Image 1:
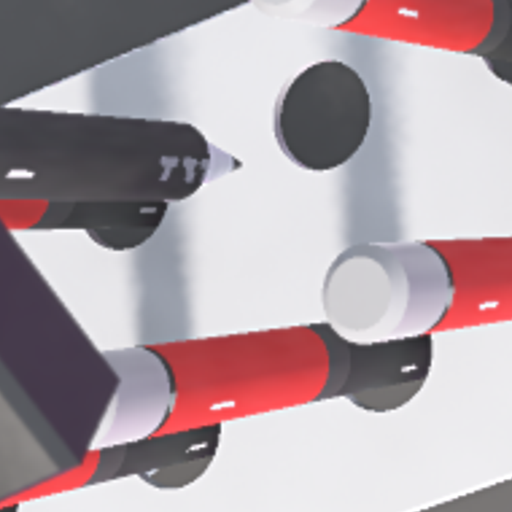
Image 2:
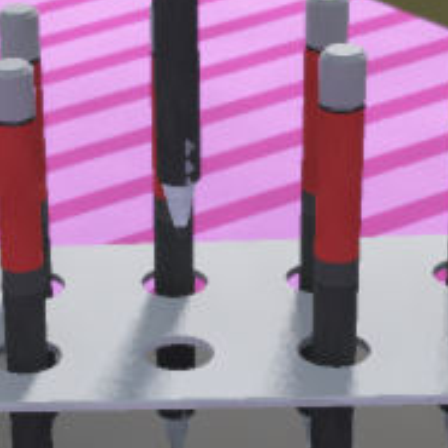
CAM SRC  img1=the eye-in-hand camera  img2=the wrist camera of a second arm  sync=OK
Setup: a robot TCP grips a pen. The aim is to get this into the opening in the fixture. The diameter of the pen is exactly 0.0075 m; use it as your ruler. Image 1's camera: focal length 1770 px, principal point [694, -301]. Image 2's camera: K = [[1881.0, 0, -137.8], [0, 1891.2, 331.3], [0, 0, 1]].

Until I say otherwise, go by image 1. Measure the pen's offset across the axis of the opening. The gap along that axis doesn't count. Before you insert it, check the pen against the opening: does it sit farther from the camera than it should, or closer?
Closer

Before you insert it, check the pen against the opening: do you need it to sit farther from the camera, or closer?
Farther

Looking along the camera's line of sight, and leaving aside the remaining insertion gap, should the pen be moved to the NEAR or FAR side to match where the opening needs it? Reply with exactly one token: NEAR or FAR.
FAR

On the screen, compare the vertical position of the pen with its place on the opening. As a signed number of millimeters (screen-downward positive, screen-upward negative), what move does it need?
-5.8 mm
